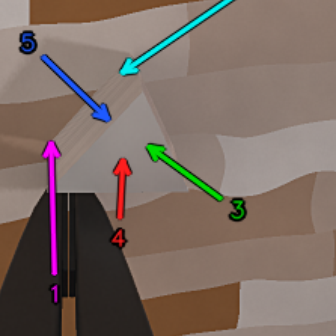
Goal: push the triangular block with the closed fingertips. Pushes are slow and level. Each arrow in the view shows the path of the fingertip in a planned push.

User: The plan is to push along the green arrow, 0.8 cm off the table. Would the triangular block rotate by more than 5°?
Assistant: Yes.
